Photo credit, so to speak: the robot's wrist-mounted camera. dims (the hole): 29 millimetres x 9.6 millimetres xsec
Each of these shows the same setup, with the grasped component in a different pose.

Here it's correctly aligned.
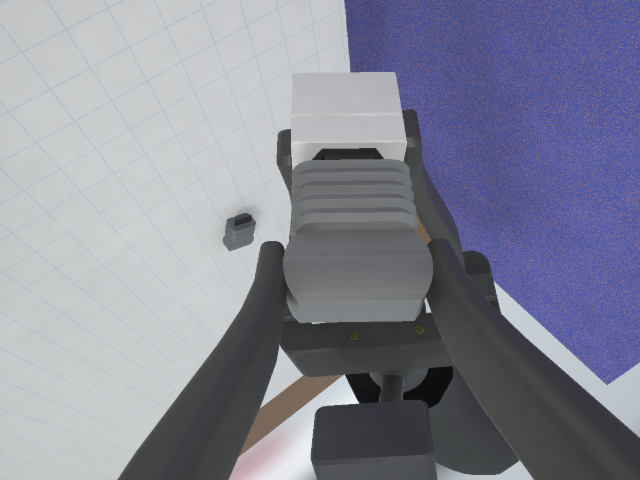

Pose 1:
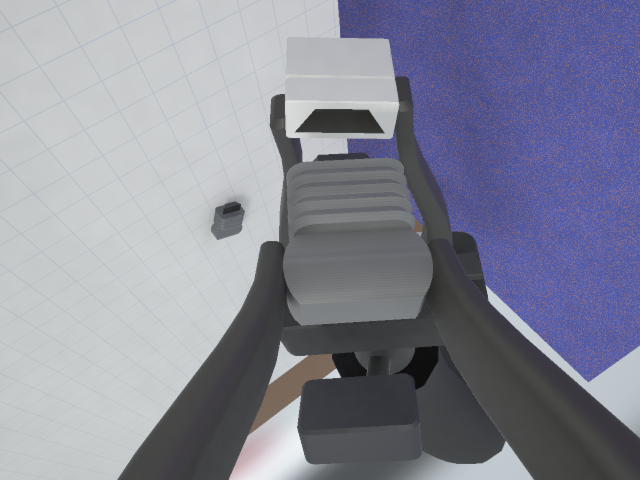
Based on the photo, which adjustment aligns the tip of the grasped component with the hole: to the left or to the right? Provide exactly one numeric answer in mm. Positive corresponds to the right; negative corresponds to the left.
+0.6

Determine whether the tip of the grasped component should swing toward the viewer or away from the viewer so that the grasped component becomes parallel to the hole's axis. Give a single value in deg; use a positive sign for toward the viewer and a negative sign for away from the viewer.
0

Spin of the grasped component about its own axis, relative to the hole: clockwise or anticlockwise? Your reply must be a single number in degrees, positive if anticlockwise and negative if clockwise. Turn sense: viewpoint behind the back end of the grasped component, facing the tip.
+2
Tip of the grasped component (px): (341, 161)
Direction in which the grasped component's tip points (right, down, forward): [-0.07, -0.82, 0.56]

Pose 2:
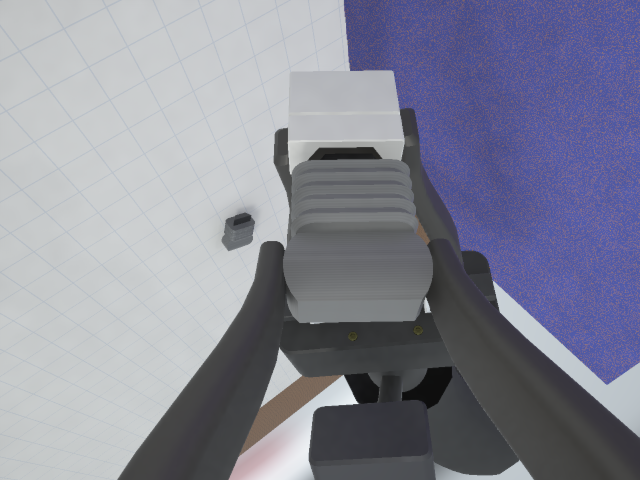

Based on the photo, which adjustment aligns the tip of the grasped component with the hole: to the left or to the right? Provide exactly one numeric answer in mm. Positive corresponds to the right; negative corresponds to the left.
-0.8

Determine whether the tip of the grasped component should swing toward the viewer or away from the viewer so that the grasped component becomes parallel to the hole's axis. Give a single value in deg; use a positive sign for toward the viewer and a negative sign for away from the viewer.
0

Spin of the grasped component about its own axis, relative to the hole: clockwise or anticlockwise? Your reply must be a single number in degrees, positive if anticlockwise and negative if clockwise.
0
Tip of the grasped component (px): (348, 161)
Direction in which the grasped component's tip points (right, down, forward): [-0.02, -0.82, 0.57]
